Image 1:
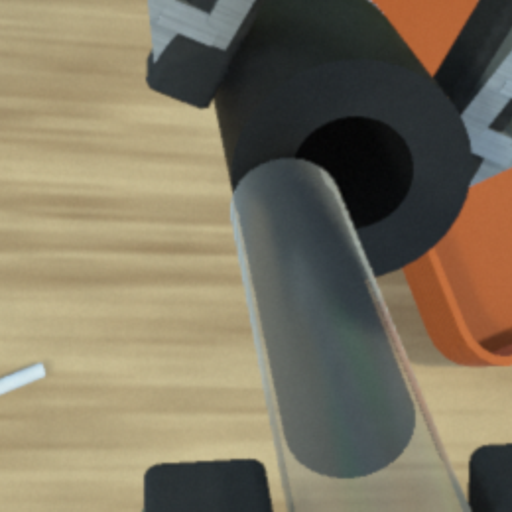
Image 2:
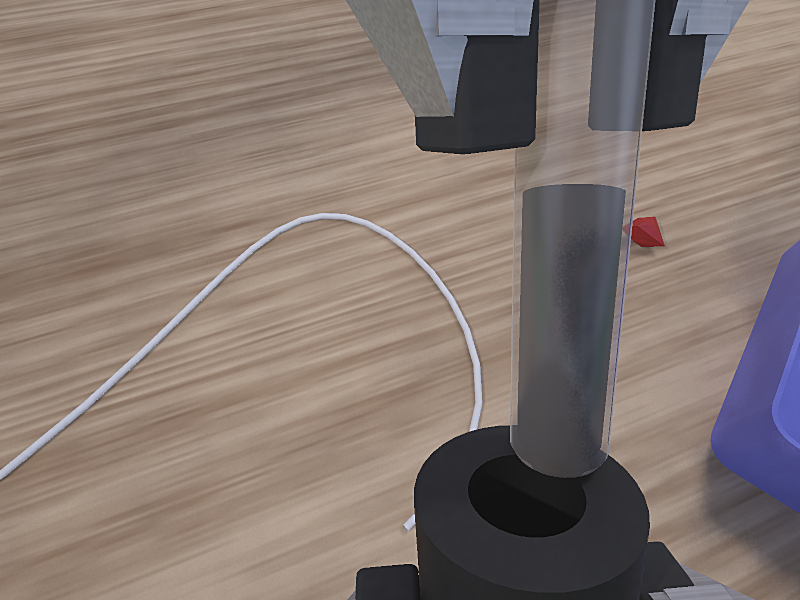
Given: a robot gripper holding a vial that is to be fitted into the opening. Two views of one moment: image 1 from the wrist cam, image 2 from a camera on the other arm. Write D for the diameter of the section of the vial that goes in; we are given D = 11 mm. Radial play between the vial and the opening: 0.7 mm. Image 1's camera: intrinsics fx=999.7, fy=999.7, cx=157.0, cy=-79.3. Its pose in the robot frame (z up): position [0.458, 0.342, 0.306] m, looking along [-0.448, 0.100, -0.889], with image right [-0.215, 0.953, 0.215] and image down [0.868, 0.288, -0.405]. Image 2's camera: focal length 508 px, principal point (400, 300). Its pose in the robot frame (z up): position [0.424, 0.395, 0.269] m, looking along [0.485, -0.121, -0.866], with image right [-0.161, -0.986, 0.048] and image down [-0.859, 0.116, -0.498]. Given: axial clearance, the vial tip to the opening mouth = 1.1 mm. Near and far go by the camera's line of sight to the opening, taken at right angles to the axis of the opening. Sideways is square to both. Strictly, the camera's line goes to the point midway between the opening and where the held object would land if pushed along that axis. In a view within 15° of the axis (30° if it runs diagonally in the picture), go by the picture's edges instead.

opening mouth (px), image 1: (352, 173)
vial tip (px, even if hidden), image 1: (284, 204)
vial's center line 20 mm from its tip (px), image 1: (323, 334)
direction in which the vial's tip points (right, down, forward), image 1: [-0.03, -0.24, 0.97]
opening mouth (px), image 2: (525, 491)
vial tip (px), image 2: (557, 448)
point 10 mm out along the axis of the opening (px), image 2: (528, 412)
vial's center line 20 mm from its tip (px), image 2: (567, 287)
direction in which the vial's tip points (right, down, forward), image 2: [0.06, 0.93, 0.36]
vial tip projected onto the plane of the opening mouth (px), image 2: (557, 456)
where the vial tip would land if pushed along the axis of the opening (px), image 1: (282, 198)
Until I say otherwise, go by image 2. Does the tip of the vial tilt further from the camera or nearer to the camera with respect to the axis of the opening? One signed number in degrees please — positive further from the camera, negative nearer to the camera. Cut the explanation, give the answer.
0.0
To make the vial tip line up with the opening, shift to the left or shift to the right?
left
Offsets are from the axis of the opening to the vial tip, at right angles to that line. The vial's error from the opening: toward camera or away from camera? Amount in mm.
Away from camera, 7 mm.
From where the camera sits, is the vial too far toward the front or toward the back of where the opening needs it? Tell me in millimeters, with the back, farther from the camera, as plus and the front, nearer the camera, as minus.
+7 mm
